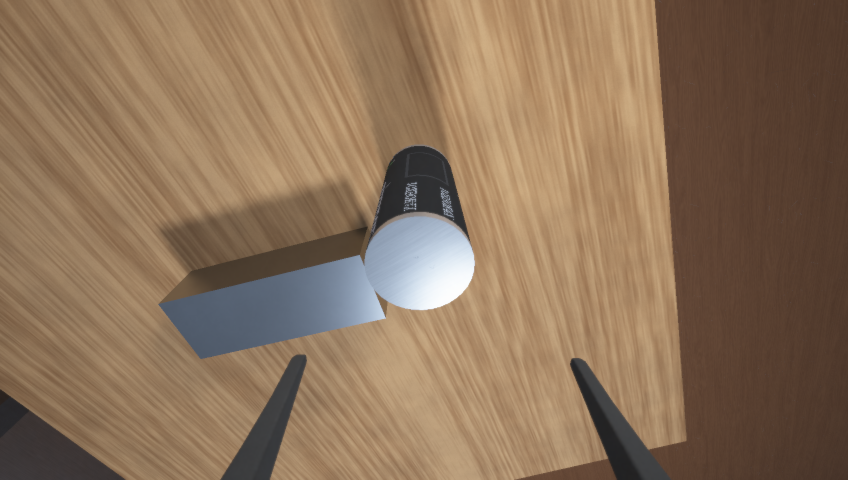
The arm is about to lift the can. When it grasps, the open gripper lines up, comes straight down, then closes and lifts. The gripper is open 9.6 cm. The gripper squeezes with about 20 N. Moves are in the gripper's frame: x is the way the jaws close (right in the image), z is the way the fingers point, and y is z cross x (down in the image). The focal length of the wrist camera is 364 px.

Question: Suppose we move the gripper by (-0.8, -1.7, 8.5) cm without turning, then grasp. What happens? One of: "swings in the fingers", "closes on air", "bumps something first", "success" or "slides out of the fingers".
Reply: success
